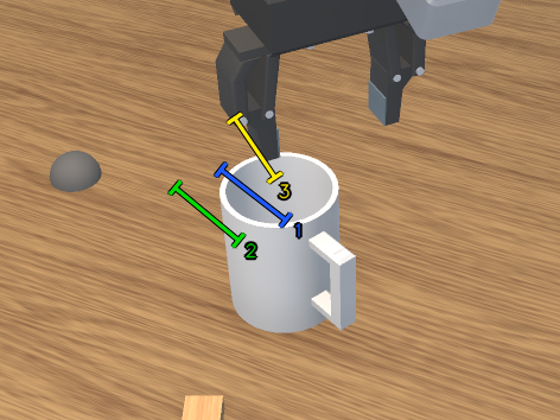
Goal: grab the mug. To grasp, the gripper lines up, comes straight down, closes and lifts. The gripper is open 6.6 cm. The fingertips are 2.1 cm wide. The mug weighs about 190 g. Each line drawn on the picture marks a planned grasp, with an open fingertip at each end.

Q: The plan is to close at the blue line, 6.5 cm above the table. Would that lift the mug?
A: Yes.
